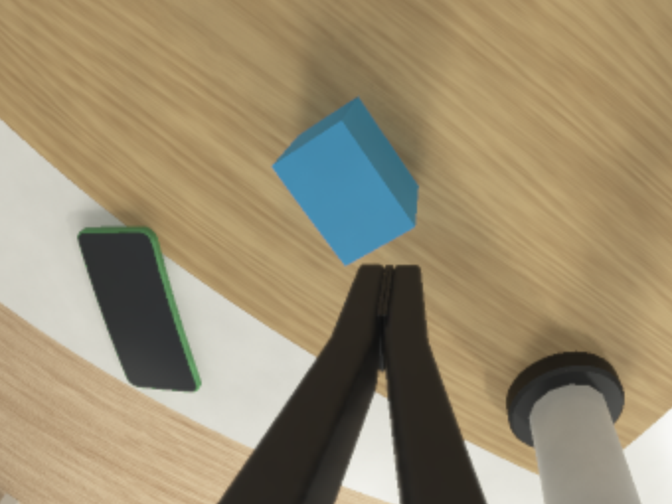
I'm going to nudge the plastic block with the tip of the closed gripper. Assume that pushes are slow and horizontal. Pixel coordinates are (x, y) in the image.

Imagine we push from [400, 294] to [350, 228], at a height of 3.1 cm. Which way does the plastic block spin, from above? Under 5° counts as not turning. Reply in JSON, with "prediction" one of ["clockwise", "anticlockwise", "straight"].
{"prediction": "clockwise"}
